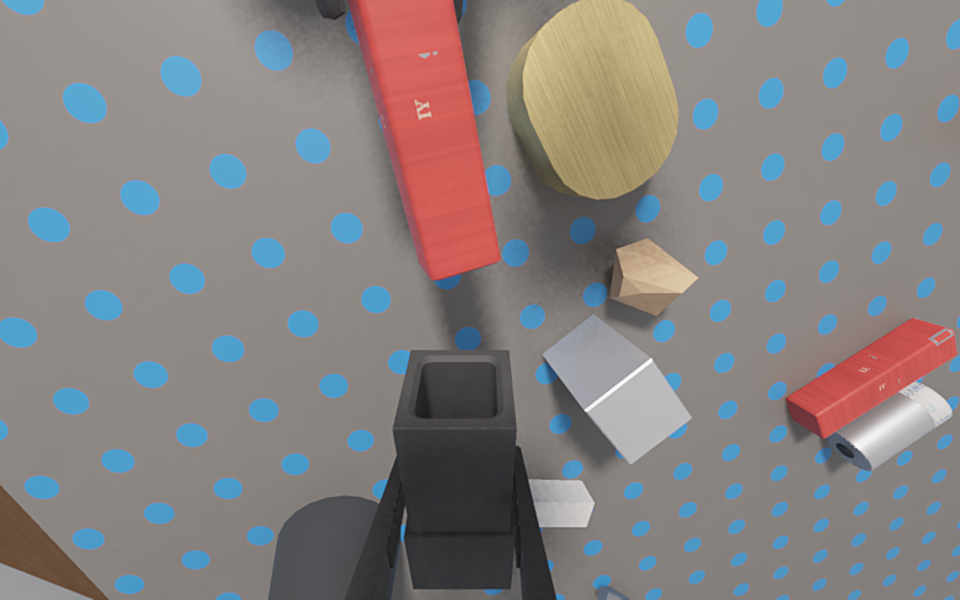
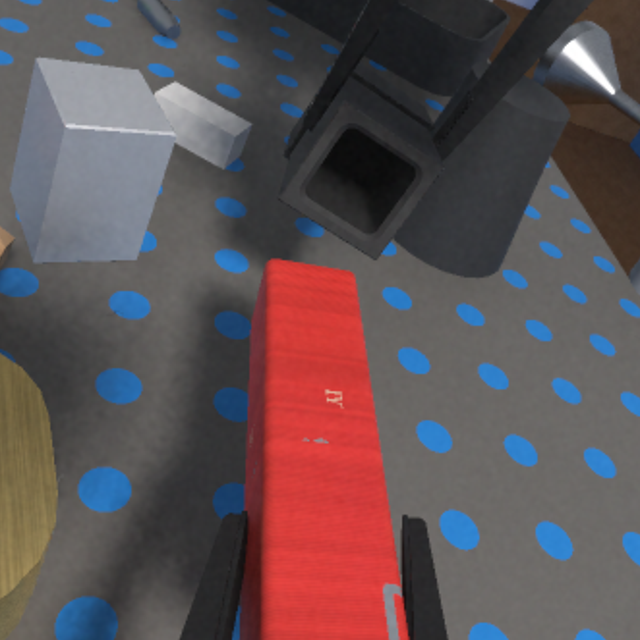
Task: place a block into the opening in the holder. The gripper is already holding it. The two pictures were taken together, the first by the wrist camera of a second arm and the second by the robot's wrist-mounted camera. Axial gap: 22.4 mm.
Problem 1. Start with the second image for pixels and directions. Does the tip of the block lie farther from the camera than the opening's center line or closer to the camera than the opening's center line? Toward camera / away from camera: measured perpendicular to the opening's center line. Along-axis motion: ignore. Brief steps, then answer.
The second image: tip at (302, 299), opening at (360, 183)
The first image: tip at (458, 263), opening at (457, 384)
Let g be the gap along the axis, d the offset away from the second image's camera, and s the offset to the right in the second image
s ≈ -11.2 mm
In the second image it looks 23.3 mm out along the axis: 0.28 g + 0.95 d + 0.11 s = 23.3
In the first image it looks 31.4 mm out along the axis: 0.72 g + 0.62 d - 0.3 s = 31.4
Solving: g = 22.4 mm, d = 19.2 mm
Answer: farther
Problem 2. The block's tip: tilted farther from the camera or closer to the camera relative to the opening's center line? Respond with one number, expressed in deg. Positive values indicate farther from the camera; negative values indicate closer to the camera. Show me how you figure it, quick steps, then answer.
If it were straight, the block would be seen about 25° from end-on
It's seen about 38° from end-on
Its tail end leans 38 - 25 = 13° farther from the camera, so its tip points closer to the camera
Answer: -13
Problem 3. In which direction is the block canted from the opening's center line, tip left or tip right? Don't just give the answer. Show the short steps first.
Tip at (302, 299)
50 mm back along its center line: (312, 499)
If it were straight, that would be at (283, 442)
The difference has a component of 31.5 px right
At about 6.67 px/mm, that's 31.5 / 6.67 = 4.7 mm
Its tail end leans asin(4.7 / 50) = 5° that way, so its tip points left
Answer: left
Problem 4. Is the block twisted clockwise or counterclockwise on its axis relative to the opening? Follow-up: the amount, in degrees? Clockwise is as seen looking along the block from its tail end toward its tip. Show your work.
Across its tip, its midline runs from (260, 292) to (343, 305)
Matched to the opening, that would run from (265, 281) to (337, 316)
So it's rolled about 20° counterclockwise
Answer: 20° counterclockwise
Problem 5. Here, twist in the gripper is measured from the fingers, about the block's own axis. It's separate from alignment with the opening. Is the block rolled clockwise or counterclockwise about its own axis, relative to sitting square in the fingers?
clockwise
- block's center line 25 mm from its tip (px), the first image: (436, 166)
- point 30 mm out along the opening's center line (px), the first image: (453, 278)
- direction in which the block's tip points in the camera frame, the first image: [0.20, 0.90, 0.39]
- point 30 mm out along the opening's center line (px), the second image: (362, 228)
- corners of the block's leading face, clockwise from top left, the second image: (269, 258), (354, 272), (333, 337), (252, 325)
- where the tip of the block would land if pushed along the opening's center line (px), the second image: (307, 259)
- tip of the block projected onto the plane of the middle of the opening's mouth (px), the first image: (460, 331)
